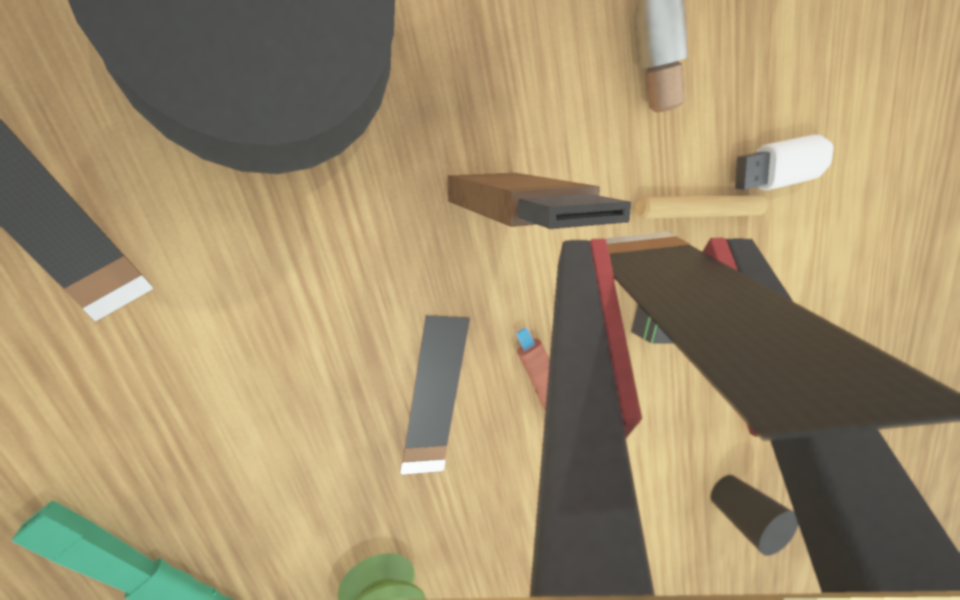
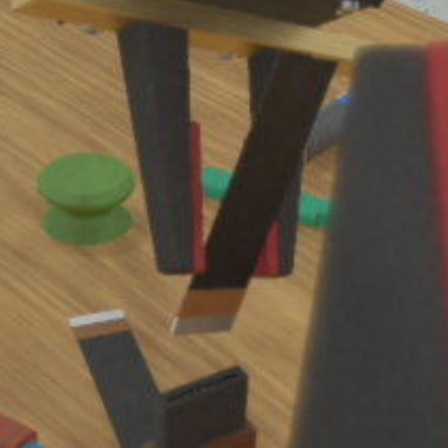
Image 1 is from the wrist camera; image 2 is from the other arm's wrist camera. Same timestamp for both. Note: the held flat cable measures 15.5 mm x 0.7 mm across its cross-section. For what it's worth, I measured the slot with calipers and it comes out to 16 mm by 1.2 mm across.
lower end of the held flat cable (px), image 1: [624, 238]
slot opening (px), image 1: [591, 215]
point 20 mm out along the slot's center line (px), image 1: [659, 232]
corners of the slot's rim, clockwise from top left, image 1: [556, 214], [624, 209], [623, 215], [556, 220]
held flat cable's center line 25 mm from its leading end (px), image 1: [679, 278]
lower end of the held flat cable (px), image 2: [200, 332]
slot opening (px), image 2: [202, 385]
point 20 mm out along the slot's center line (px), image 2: [206, 305]
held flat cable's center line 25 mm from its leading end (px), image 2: [245, 220]
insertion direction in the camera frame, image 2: [-0.08, 0.84, 0.53]
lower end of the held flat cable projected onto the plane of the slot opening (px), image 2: [198, 378]
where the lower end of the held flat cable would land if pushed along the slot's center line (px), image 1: [588, 227]
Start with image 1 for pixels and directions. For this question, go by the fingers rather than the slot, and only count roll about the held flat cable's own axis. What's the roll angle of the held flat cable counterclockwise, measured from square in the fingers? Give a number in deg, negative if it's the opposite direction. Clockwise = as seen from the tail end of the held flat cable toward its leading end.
6
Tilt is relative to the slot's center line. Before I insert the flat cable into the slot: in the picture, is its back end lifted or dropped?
Dropped
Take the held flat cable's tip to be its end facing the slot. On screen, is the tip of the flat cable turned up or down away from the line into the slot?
up
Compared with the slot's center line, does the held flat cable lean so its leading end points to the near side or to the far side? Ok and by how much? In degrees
20° to the far side
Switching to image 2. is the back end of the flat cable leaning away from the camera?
yes
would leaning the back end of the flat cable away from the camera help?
no
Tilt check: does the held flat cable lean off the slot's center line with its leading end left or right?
left
